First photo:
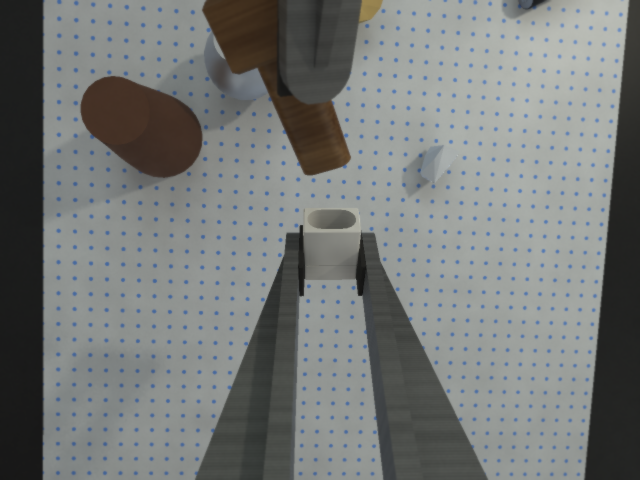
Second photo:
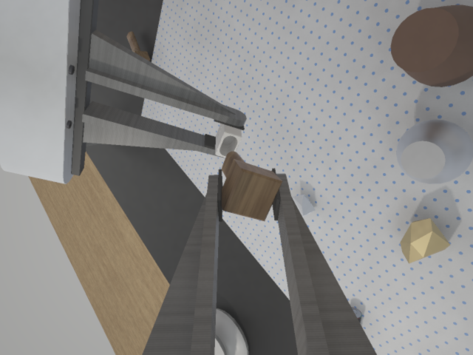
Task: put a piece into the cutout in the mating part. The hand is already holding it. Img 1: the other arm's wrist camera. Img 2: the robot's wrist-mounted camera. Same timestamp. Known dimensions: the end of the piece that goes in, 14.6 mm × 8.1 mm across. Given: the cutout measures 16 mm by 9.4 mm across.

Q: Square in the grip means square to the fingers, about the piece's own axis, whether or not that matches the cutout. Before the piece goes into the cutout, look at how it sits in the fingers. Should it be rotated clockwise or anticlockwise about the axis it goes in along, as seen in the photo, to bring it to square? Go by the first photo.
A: It should be rotated anticlockwise.
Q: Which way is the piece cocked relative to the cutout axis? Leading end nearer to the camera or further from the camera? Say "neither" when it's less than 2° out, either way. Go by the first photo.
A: Nearer
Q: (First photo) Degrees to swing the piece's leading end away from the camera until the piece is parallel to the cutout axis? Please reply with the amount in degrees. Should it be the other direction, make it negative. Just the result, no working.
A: 3
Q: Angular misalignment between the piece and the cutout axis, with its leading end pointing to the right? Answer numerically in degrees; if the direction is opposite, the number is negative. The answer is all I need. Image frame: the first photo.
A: 20
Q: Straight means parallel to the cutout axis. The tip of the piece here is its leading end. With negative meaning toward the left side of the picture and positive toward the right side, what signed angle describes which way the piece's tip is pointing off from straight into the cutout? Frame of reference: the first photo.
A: +20°
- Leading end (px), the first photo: x=326, y=164
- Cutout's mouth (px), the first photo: x=331, y=219
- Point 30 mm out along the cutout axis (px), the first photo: x=334, y=136
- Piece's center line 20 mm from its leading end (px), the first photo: x=301, y=99
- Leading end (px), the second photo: x=230, y=163
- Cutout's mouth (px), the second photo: x=228, y=146
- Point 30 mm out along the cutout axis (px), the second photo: x=229, y=175
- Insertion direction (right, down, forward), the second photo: [-0.04, -0.62, 0.78]
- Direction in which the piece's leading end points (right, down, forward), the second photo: [-0.23, -0.35, 0.91]
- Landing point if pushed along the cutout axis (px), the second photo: x=229, y=143
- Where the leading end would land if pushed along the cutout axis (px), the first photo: x=325, y=218
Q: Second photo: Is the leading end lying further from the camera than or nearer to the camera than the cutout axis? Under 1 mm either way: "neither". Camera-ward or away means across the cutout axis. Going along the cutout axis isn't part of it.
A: Nearer
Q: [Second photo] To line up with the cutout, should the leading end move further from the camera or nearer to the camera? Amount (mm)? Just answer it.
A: 1.9 mm further
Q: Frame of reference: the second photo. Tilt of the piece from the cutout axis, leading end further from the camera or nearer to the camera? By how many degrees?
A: 17° further
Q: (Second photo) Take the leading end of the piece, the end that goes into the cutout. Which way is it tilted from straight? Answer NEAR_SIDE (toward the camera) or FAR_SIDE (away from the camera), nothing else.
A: FAR_SIDE
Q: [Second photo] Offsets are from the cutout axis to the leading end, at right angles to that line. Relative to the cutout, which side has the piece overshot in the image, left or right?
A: Right
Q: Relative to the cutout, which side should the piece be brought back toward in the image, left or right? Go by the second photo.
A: Left
